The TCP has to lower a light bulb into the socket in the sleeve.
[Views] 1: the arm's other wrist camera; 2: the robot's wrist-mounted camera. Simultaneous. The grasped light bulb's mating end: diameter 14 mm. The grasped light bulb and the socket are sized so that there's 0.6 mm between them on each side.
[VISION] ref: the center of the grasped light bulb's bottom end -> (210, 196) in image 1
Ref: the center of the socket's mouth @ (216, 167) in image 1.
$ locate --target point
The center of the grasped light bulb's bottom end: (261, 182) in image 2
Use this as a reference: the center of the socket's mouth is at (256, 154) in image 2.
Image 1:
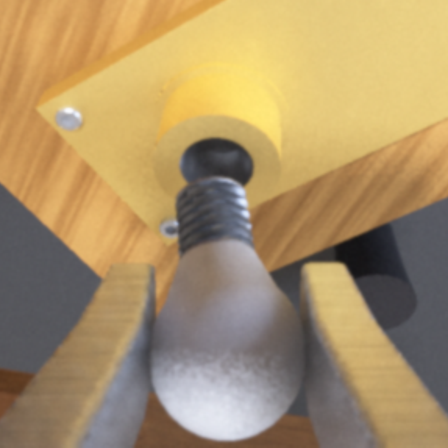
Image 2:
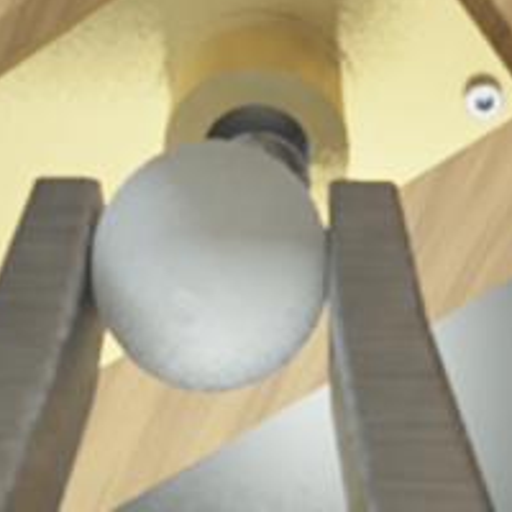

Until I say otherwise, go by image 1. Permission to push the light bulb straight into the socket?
Not yet. Tilt the light bulb's back end 11° left and 13° towards the camera, pivoting on its leading end. Shift the light bulb 1 mm right. Then push it straight in.
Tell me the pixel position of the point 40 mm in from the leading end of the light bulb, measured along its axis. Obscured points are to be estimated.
(235, 417)
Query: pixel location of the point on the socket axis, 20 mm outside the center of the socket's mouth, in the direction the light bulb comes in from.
(209, 240)
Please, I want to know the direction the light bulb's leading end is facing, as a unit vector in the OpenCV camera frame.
[-0.14, -0.70, 0.70]
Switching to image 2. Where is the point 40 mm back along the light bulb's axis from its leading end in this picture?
(188, 298)
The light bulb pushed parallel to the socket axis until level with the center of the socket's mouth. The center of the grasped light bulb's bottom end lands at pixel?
(261, 151)
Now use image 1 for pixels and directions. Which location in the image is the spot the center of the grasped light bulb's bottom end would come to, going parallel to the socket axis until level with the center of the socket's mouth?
(213, 168)
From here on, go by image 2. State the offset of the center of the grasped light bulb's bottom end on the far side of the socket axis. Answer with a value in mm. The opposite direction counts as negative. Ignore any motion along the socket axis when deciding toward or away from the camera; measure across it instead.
0
